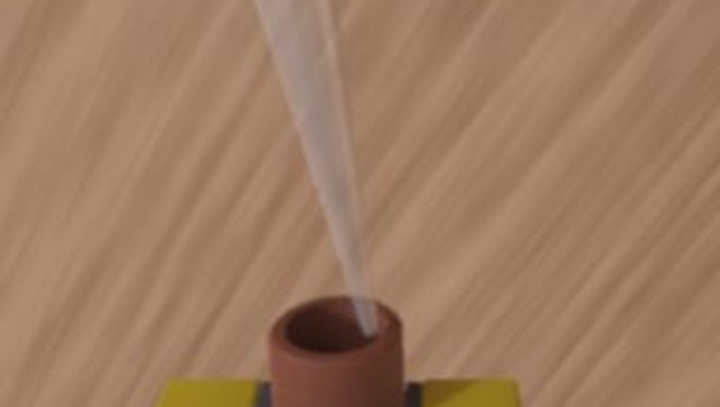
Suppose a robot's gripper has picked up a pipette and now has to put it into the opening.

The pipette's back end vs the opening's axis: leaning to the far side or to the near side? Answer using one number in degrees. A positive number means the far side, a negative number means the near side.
-1
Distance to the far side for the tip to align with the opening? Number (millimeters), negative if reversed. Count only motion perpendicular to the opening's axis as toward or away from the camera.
+1.5
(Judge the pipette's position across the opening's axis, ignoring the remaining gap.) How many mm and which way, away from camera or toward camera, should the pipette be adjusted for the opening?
1.5 mm away from the camera.
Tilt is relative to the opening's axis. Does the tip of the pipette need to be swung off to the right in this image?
No.
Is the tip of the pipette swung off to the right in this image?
Yes.
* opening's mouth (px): (335, 325)
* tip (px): (371, 330)
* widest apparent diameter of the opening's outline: 103 px
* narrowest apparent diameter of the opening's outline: 53 px
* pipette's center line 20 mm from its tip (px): (315, 80)
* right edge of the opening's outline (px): (386, 322)
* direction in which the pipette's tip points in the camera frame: [0.16, 0.93, 0.33]
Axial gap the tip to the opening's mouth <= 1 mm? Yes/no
yes
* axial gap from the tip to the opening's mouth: 0.2 mm
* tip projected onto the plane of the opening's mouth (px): (371, 333)
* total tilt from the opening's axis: 9 degrees
